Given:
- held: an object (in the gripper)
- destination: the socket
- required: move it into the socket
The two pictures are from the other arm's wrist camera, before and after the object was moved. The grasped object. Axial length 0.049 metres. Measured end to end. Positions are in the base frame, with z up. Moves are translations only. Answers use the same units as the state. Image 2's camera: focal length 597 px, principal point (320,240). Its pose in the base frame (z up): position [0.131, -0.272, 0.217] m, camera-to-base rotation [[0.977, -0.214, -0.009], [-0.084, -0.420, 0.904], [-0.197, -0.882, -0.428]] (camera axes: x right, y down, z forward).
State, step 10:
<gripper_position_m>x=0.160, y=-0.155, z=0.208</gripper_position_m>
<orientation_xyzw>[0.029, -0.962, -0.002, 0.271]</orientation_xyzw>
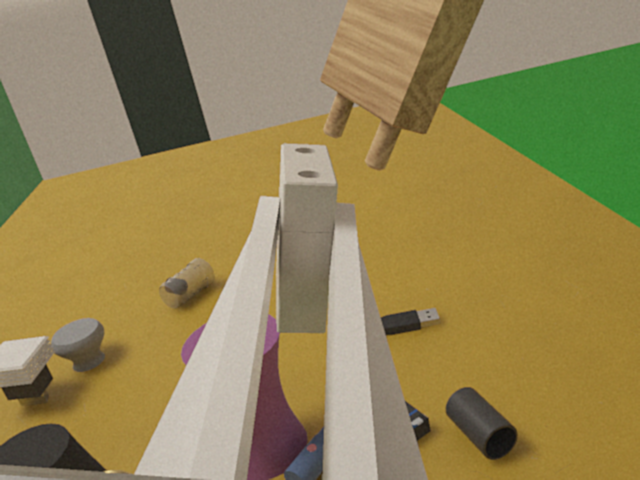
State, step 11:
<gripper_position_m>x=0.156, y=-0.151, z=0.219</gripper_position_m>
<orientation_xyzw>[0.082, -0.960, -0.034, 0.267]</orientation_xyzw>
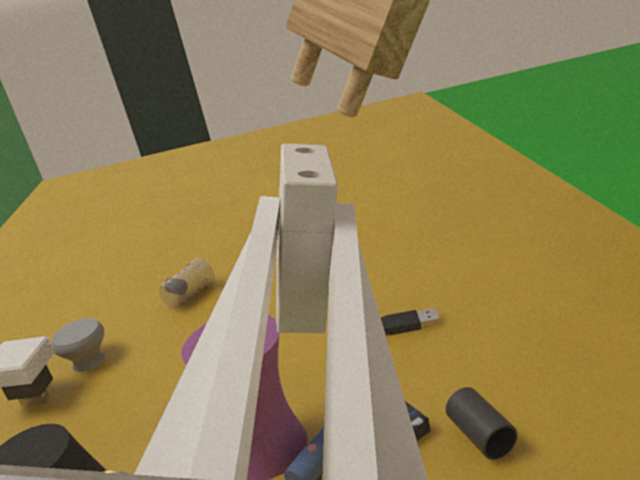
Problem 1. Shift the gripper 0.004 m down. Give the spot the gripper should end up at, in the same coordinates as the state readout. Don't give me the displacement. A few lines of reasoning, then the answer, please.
Now at x=0.156, y=-0.151, z=0.219
Move by x=0.000, y=0.000, z=-0.004
x: 0.156 + 0.000 = 0.156
y: -0.151 + 0.000 = -0.151
z: 0.219 - 0.004 = 0.215
Answer: x=0.156, y=-0.151, z=0.215

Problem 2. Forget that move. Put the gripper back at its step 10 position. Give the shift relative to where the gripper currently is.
x=0.004, y=-0.004, z=-0.011
